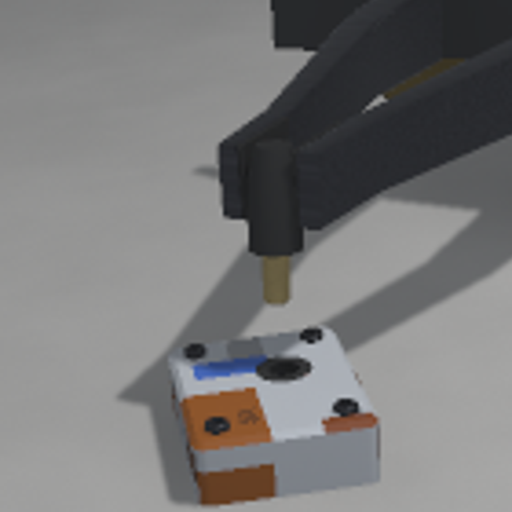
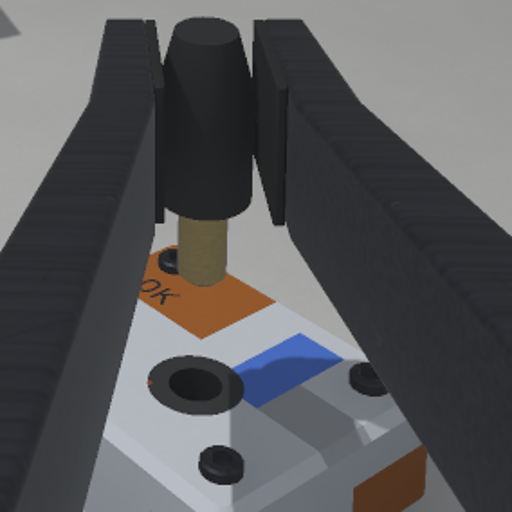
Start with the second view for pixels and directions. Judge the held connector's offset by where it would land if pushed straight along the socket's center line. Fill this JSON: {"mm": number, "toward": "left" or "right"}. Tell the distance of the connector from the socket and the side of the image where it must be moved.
{"mm": 0.6, "toward": "left"}

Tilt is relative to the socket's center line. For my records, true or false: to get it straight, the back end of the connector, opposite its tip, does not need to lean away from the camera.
False

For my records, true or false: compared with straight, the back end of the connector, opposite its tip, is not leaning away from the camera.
True
